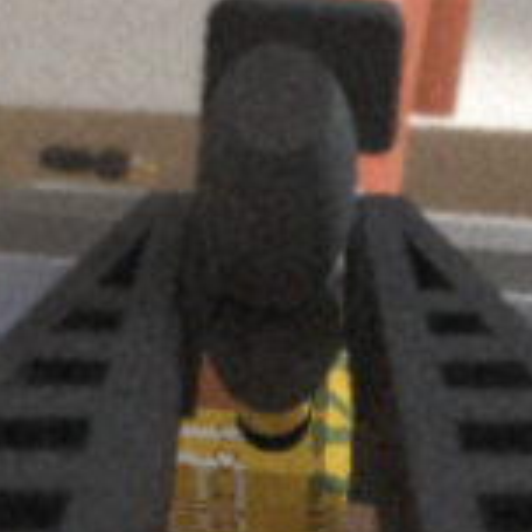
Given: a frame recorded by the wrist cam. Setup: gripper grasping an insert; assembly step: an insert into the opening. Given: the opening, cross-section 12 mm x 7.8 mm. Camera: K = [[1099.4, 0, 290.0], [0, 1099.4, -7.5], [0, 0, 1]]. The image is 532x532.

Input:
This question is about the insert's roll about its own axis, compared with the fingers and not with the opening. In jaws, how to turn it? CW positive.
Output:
-3°

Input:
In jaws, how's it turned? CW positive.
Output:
+3°
